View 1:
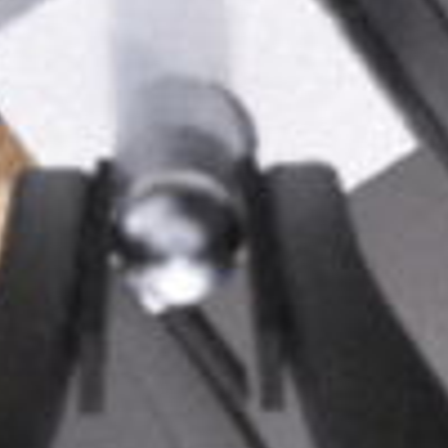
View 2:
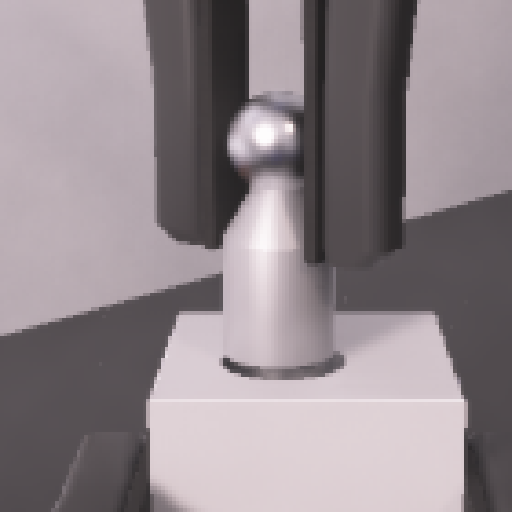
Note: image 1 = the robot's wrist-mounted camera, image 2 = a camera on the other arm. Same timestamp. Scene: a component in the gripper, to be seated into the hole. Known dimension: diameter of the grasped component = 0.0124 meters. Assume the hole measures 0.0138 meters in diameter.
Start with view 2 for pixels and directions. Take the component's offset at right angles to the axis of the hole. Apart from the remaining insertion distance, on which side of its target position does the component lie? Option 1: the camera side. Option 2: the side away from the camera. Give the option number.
2
